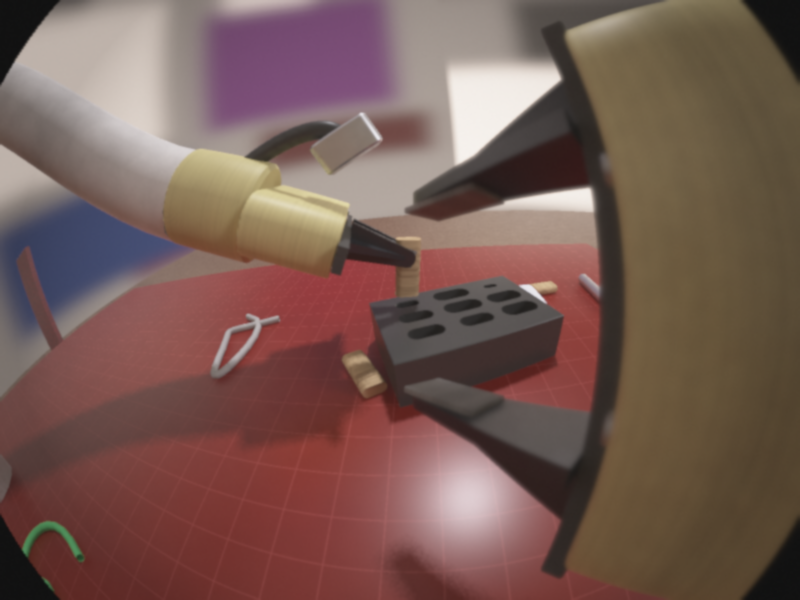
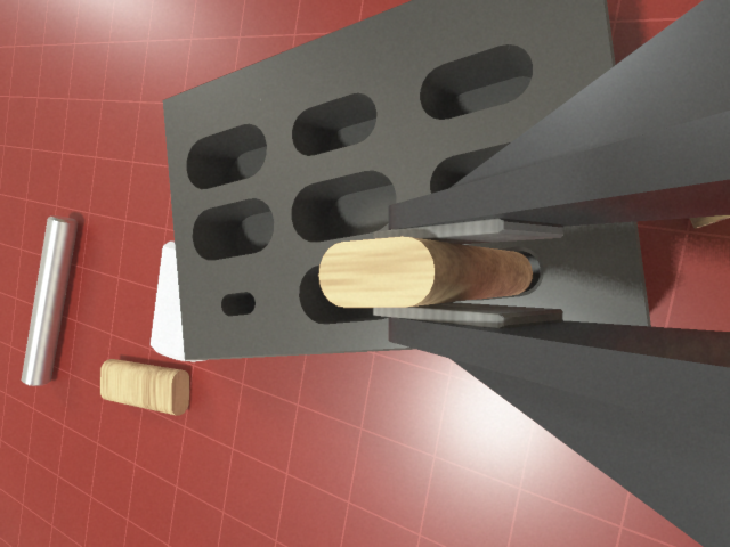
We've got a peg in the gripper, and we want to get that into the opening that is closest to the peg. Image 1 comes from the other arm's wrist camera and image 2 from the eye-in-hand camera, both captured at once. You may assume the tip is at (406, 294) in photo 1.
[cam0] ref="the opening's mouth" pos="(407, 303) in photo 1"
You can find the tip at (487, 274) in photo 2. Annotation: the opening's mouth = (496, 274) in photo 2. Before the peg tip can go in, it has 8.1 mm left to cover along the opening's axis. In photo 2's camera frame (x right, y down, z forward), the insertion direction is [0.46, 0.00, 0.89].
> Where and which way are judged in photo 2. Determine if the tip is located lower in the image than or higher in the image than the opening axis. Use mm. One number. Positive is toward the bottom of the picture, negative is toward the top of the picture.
0.0

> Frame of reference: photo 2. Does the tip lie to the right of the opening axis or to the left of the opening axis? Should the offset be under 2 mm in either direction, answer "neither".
neither

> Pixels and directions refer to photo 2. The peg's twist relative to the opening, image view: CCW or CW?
CW

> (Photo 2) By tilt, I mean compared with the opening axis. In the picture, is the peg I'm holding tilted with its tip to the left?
No

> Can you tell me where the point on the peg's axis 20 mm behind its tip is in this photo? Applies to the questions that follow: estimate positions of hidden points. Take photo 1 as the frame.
(407, 270)

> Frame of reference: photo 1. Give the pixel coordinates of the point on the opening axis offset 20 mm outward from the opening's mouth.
(405, 280)

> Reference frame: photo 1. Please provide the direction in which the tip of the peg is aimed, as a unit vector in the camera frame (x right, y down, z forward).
[-0.02, 0.90, 0.43]

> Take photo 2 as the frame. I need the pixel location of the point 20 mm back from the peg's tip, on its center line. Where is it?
(449, 273)

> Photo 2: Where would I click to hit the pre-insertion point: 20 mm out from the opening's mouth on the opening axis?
(473, 274)

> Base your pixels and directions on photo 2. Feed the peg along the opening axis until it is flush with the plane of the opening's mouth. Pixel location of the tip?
(495, 274)

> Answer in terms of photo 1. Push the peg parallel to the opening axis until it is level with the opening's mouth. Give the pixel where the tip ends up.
(407, 303)
